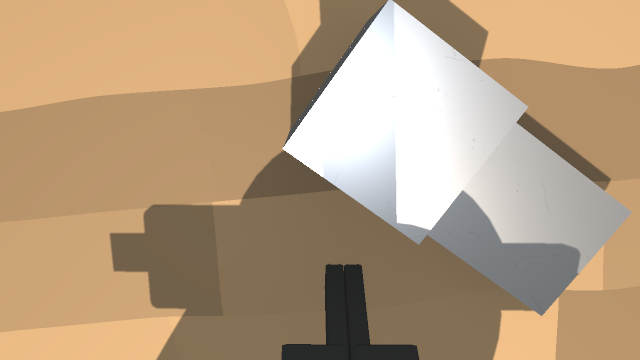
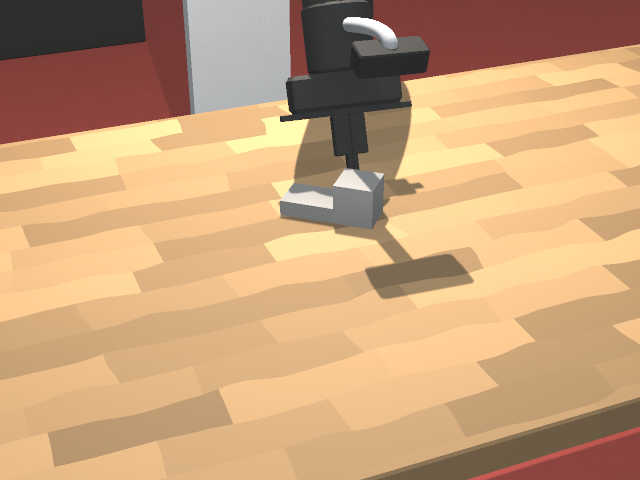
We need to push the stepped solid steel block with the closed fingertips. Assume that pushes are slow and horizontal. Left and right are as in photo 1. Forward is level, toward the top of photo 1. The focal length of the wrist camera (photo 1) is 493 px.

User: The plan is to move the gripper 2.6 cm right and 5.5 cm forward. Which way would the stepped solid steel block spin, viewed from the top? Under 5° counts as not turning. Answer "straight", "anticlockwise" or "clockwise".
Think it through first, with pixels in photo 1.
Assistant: The push goes from (342, 273) to (439, 84).
In photo 1, it goes mostly up.
The center of mass is at (434, 152).
The push's line passes left of the center of mass.
Pushing up, left of the center of mass, turns it clockwise.
Answer: clockwise

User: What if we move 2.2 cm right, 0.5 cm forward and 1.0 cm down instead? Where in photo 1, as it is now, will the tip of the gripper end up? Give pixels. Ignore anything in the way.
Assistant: (412, 244)

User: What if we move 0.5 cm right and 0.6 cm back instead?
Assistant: (358, 291)
